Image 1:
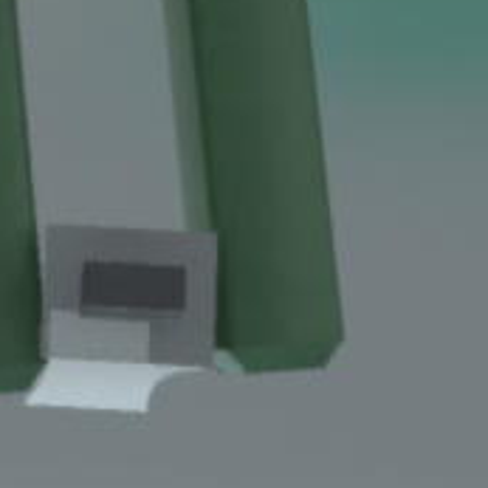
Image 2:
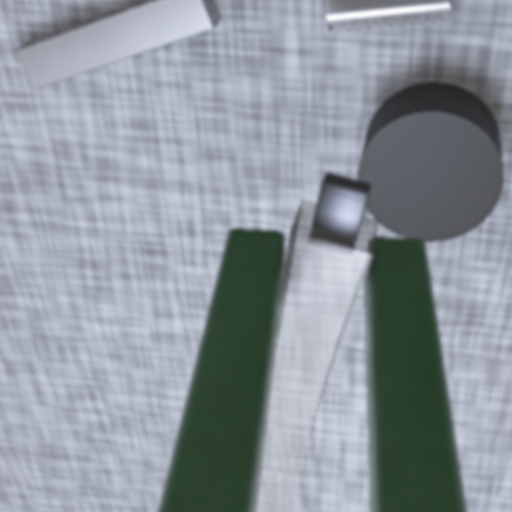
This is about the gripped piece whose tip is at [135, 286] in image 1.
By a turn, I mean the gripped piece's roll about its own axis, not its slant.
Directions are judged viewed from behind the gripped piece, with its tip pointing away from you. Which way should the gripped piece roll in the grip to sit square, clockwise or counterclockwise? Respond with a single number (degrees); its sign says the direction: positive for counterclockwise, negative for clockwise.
-8
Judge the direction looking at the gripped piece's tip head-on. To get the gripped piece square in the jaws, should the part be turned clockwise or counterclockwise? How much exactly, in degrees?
counterclockwise, 8°
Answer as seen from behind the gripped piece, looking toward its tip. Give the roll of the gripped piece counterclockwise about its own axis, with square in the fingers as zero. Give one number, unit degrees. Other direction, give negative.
8
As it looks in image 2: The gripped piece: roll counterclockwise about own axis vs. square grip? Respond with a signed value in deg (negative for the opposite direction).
-8
